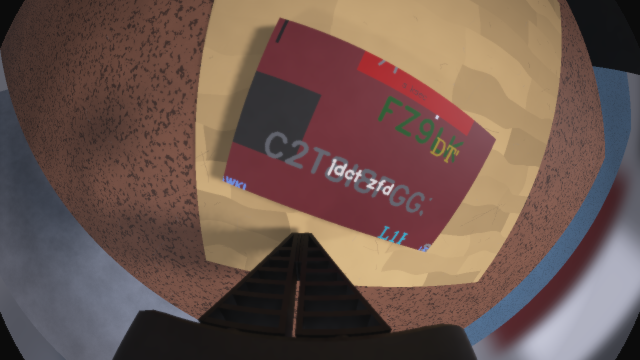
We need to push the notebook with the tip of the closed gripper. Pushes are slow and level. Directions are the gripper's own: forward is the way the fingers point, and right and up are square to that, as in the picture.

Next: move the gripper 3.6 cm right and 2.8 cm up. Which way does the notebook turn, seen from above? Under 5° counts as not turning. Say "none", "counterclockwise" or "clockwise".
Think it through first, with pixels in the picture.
The push goes from [302, 242] to [366, 202].
In the picture, it goes mostly right.
The center of mass is at [372, 152].
The push's line passes below the center of mass.
Pushing right, below the center of mass, turns it counterclockwise.
Answer: counterclockwise

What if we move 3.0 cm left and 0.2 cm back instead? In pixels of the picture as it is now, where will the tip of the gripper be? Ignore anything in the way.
[253, 242]

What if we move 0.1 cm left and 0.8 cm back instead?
[300, 251]
